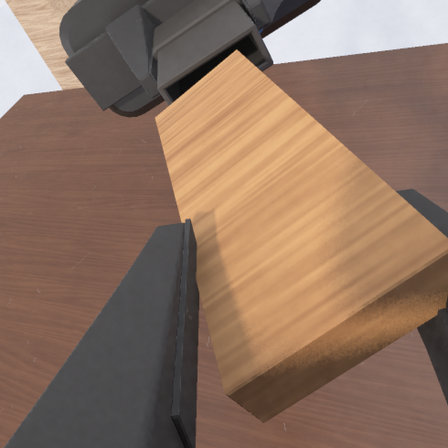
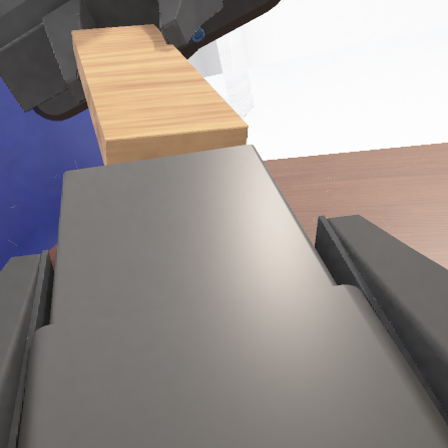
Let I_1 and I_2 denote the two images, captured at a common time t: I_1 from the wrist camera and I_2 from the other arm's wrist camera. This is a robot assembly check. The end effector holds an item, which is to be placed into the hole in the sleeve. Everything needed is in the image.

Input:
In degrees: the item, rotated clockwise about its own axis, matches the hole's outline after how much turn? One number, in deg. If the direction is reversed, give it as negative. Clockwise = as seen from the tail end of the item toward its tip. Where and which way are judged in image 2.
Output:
5
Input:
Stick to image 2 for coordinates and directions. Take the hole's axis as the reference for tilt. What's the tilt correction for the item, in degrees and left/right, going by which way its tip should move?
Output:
6° left
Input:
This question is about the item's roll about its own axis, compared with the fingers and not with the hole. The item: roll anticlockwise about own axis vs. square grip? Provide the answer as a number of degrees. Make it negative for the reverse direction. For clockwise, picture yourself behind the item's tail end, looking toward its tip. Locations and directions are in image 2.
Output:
26
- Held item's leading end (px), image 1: x=203, y=95
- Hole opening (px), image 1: x=215, y=75
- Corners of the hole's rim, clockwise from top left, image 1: x=165, y=89, x=251, y=33, x=266, y=62, x=182, y=115
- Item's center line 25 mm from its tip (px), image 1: x=225, y=132
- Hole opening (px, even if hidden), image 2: x=161, y=189
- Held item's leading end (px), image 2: x=177, y=152
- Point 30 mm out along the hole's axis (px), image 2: x=144, y=116
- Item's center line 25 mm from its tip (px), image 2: x=149, y=103
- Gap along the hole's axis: 10 mm
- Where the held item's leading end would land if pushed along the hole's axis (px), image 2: x=186, y=182
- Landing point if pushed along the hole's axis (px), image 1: x=200, y=82
